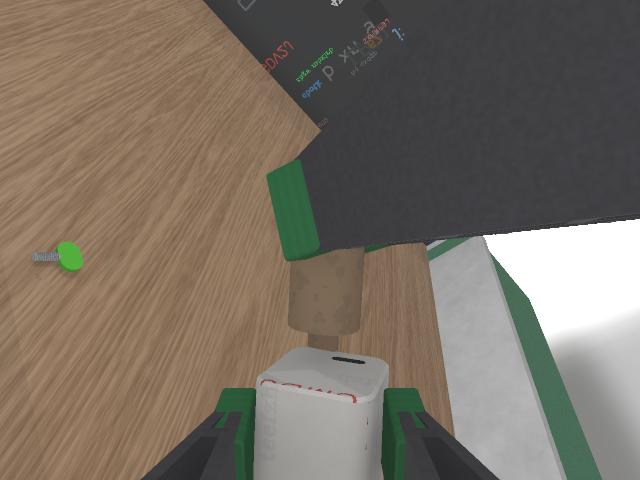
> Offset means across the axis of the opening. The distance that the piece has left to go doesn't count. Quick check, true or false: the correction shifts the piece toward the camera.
True
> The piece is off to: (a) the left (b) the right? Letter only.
a
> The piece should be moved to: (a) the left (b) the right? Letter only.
b
